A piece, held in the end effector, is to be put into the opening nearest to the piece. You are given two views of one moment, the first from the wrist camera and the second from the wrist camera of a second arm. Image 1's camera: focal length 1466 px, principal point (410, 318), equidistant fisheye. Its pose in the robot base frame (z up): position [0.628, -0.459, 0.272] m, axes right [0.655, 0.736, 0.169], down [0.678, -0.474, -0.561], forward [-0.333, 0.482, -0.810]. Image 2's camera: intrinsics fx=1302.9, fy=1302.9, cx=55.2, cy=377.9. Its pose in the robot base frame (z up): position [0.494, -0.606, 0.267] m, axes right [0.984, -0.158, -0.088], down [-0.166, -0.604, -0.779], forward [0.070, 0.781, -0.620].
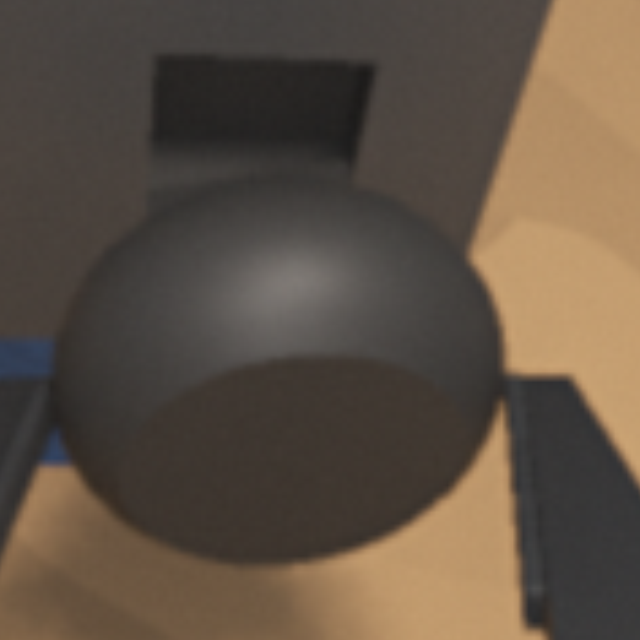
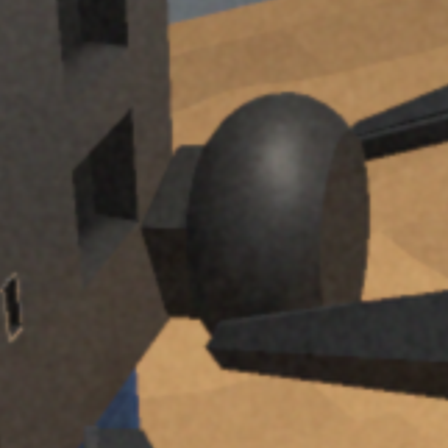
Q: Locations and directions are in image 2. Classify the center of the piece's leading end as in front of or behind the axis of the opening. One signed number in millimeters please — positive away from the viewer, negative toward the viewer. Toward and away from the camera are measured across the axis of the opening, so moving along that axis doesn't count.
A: 3.0
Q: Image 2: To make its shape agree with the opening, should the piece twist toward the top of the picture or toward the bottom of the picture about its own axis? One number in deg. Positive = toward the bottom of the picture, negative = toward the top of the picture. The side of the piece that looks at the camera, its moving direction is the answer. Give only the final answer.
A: -11
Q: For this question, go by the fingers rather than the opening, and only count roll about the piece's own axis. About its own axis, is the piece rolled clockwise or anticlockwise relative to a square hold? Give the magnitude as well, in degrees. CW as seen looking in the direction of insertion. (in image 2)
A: anticlockwise, 1°
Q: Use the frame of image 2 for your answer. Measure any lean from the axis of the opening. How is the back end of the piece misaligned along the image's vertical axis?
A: Tilted up
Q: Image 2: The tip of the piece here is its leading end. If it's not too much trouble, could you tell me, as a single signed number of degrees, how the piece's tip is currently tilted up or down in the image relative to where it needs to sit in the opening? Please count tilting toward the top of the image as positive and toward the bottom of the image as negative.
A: -8°
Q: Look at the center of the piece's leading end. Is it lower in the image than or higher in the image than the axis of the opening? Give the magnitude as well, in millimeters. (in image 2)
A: lower, 4.5 mm
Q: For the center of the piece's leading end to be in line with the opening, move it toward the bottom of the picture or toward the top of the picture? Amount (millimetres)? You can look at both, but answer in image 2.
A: up, 4.5 mm
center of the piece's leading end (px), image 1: (256, 240)
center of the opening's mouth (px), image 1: (257, 131)
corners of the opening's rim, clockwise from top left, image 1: (154, 53), (378, 62), (347, 201), (147, 195)
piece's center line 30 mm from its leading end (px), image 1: (286, 419)
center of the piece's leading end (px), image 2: (170, 231)
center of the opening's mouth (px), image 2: (107, 198)
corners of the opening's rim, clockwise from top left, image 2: (132, 106), (138, 221), (82, 290), (71, 171)
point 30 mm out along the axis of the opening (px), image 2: (239, 222)
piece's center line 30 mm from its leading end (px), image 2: (309, 236)
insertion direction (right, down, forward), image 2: [-0.89, -0.22, 0.41]
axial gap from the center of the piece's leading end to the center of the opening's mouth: 14.5 mm
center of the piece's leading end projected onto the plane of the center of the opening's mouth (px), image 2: (109, 219)
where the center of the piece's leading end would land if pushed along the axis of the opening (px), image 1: (253, 157)
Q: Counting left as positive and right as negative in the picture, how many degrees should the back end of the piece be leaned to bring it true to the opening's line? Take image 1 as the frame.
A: 5°
